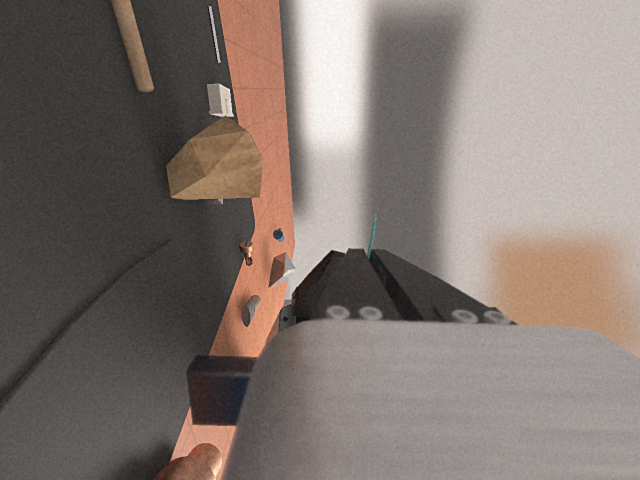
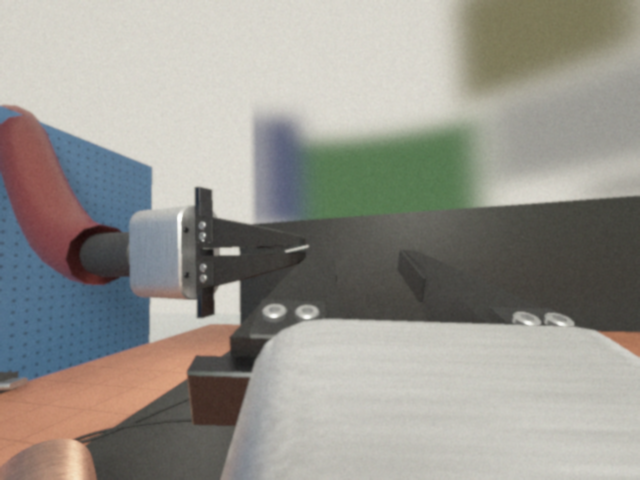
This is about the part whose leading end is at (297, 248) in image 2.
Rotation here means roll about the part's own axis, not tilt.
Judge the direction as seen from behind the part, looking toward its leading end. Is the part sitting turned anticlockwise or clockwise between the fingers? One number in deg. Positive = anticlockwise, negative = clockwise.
-12

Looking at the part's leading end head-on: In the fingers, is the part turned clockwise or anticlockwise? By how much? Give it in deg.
anticlockwise, 12°

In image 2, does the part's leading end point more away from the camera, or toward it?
toward

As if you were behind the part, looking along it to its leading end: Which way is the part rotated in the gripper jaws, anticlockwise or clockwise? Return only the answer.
clockwise
